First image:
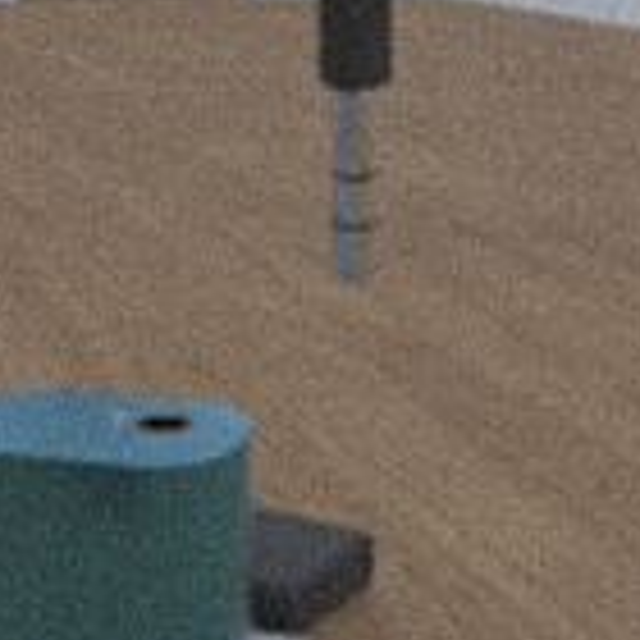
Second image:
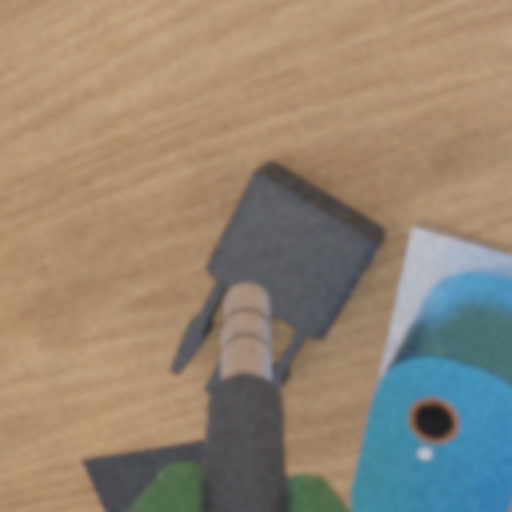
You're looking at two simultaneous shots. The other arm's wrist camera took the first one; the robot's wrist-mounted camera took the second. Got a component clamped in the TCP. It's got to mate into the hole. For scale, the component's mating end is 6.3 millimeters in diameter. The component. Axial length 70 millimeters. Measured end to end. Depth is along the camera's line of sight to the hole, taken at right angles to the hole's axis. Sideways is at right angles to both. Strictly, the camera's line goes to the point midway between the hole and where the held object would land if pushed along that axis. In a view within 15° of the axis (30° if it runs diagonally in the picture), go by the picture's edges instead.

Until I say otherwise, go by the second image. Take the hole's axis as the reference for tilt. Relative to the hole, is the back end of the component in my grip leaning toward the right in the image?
Yes

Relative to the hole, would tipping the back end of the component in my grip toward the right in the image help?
No

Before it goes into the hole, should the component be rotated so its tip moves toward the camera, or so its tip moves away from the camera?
It should be rotated so its tip moves toward the camera.

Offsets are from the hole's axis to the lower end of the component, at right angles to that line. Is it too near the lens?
Yes

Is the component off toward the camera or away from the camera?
toward the camera

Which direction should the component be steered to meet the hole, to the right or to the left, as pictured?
It should be steered to the right.
